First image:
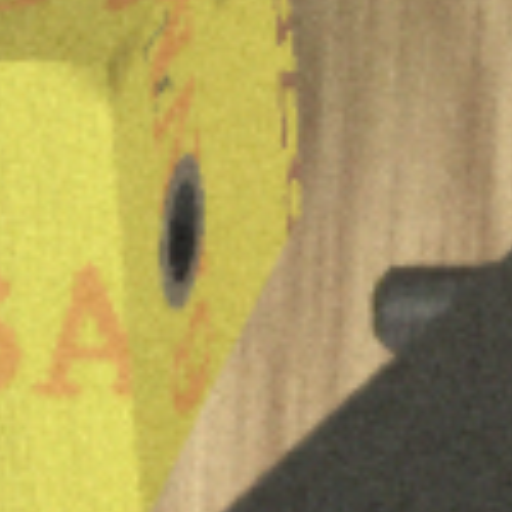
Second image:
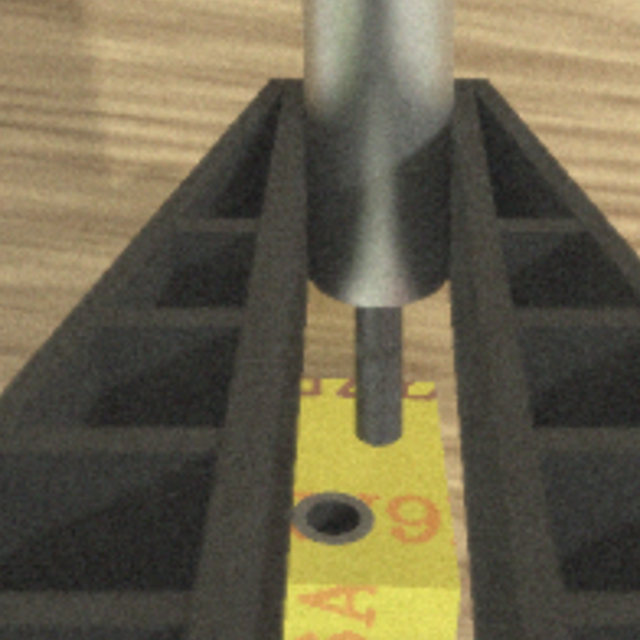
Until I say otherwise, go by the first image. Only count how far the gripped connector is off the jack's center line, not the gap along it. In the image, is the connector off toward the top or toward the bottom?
Bottom
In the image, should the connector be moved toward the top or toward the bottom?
Top
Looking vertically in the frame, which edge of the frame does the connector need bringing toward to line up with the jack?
The top edge
